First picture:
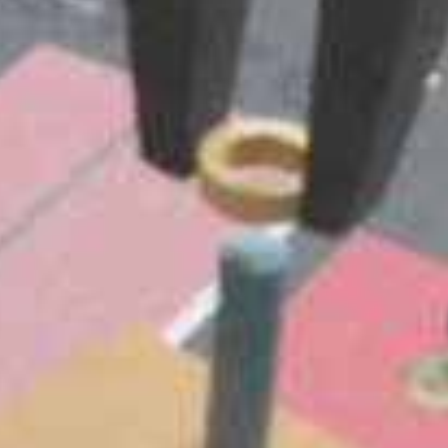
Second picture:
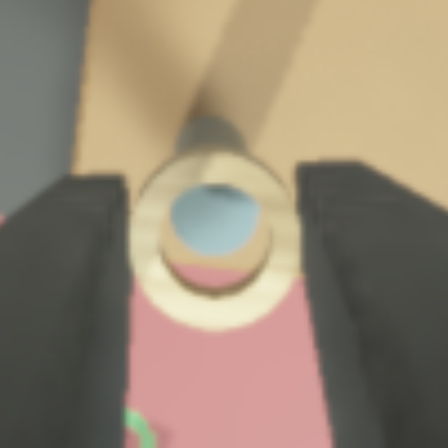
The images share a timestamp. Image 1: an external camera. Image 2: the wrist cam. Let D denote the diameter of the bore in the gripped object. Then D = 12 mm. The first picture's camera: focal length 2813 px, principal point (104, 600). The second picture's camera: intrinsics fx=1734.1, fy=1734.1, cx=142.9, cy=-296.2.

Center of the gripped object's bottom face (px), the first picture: (261, 191)
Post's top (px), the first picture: (255, 251)
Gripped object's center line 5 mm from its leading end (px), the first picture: (264, 160)
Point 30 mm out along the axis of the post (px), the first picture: (273, 68)
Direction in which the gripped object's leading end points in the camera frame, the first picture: [-0.05, 0.74, 0.68]
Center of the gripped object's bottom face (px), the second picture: (214, 229)
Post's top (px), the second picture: (213, 210)
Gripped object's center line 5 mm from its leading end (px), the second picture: (214, 239)
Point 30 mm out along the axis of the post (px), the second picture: (217, 272)
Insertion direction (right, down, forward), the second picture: [0.03, 0.09, 1.00]
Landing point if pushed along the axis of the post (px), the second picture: (213, 209)
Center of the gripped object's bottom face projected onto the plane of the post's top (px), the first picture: (255, 251)

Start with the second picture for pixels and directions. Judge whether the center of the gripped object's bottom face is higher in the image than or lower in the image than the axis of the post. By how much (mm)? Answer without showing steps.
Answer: 0.0 mm
